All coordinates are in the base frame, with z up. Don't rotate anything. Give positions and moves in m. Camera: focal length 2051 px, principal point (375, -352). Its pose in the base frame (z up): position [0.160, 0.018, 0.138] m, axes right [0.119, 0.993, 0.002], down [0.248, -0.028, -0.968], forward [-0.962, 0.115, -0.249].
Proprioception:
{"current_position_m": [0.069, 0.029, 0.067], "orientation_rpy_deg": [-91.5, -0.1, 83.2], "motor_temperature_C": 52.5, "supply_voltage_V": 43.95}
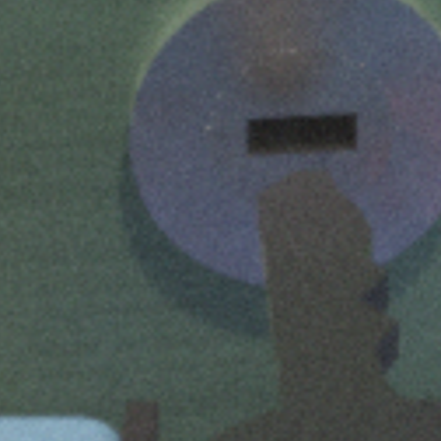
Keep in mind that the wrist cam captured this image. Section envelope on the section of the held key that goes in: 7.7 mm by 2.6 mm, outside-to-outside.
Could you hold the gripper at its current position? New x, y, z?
[0.069, 0.029, 0.067]

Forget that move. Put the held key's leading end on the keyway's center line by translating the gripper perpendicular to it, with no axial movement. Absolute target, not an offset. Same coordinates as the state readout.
[0.069, 0.029, 0.067]
